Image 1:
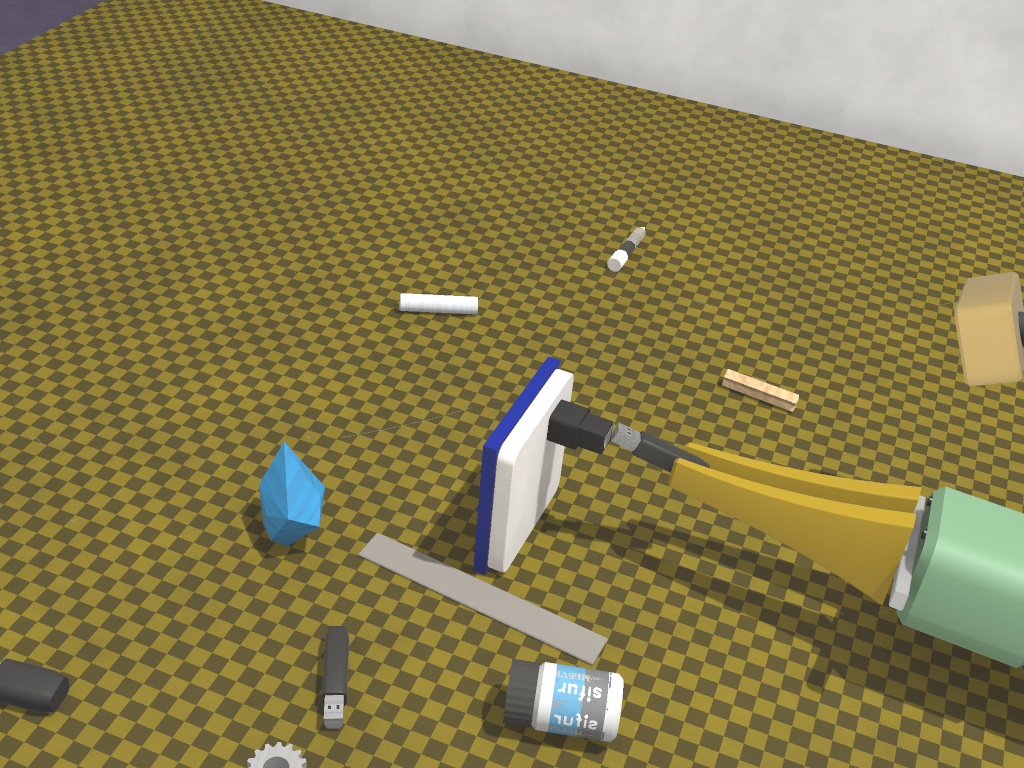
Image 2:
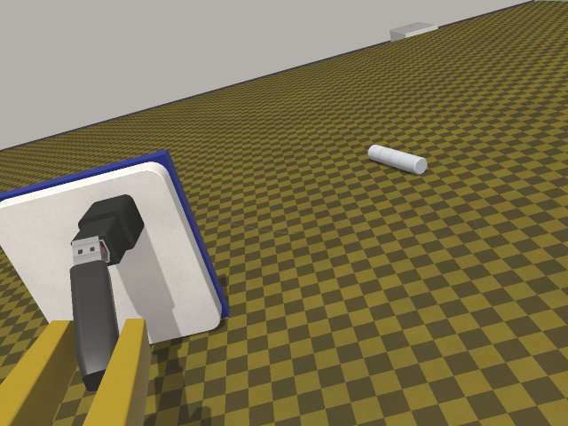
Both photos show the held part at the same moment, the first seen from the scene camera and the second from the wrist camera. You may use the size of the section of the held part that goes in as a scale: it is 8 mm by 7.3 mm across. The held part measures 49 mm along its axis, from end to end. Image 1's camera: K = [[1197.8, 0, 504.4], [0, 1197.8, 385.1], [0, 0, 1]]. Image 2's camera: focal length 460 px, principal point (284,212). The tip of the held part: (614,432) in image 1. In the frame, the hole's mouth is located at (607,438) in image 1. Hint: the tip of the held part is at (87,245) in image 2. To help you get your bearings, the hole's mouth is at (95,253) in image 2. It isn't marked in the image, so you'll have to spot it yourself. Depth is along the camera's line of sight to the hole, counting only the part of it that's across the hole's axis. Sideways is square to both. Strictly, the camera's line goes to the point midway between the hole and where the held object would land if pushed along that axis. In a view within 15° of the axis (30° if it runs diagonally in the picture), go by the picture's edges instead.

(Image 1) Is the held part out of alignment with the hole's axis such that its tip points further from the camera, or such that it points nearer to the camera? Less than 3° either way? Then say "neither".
Nearer
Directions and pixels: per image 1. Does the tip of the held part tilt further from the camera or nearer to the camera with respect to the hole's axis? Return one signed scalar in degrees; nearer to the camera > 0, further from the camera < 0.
25
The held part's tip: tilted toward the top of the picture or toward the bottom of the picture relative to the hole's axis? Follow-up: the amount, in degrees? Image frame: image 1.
Up, 6°
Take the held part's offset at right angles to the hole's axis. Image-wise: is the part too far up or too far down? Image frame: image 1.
Too far up
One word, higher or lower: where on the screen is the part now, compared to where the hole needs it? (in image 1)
higher
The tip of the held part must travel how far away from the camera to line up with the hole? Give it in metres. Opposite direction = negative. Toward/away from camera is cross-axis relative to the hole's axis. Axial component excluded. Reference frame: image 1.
0.0028
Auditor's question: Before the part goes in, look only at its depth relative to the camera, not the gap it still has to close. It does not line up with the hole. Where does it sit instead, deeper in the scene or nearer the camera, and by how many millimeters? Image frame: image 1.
Nearer the camera, 2.8 mm
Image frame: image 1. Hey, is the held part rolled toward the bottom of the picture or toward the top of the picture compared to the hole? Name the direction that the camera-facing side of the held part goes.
Up
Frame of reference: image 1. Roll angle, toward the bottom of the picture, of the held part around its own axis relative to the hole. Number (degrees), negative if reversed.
-15
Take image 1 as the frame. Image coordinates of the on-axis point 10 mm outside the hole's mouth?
(627,444)
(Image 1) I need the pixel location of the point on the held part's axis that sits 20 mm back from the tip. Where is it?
(651,449)
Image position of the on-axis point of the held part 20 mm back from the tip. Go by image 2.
(92,292)
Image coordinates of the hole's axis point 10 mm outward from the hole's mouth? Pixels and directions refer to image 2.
(84,269)
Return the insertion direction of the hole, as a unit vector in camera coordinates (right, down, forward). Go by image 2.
[-0.04, -0.44, 0.89]
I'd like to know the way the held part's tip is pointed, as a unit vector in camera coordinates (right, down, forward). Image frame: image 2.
[-0.37, -0.65, 0.67]
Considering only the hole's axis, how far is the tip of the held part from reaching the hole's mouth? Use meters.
0.0028 m
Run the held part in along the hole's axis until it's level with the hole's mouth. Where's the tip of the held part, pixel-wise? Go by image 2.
(90,241)
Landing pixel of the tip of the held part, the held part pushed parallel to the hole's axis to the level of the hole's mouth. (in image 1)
(609,430)
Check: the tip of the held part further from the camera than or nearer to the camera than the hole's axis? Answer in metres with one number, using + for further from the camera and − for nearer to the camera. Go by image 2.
-0.0032
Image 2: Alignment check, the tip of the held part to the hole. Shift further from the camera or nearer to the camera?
Further
